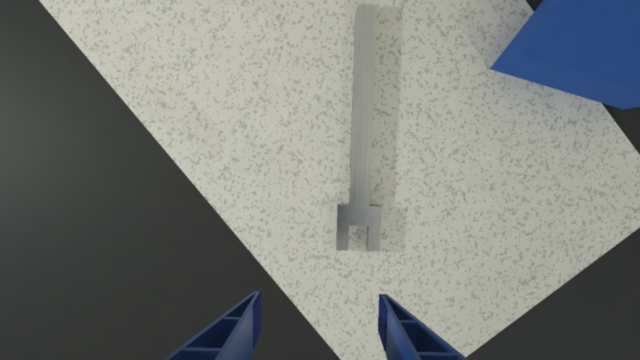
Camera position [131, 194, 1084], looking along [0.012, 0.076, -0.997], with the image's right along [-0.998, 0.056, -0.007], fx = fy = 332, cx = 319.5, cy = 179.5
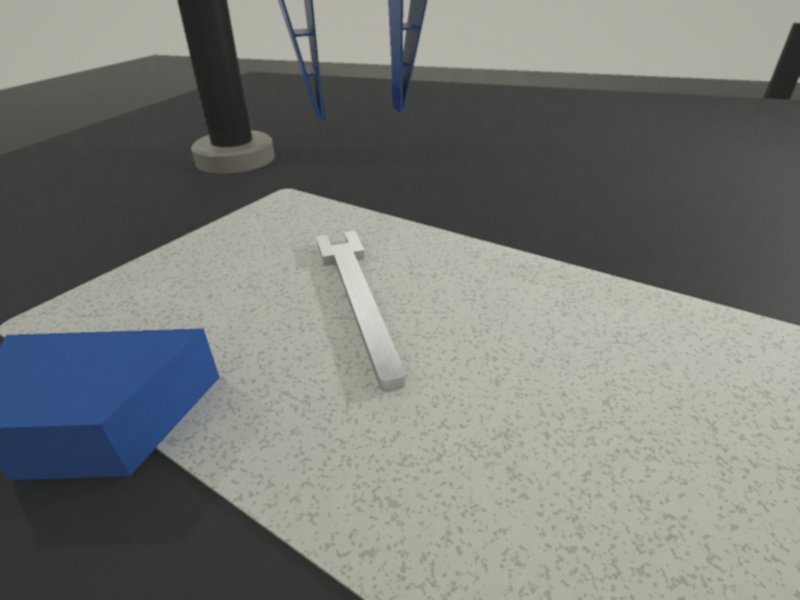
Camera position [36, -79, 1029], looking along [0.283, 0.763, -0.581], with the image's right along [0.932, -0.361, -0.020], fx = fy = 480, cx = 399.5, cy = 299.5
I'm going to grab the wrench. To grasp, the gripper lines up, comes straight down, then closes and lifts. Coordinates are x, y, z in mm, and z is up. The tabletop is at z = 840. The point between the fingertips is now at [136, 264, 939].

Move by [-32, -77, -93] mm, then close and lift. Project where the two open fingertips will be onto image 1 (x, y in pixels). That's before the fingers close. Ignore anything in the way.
[322, 142] and [396, 143]

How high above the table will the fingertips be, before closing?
6 mm

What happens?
It's held firmly, and lifts cleanly.
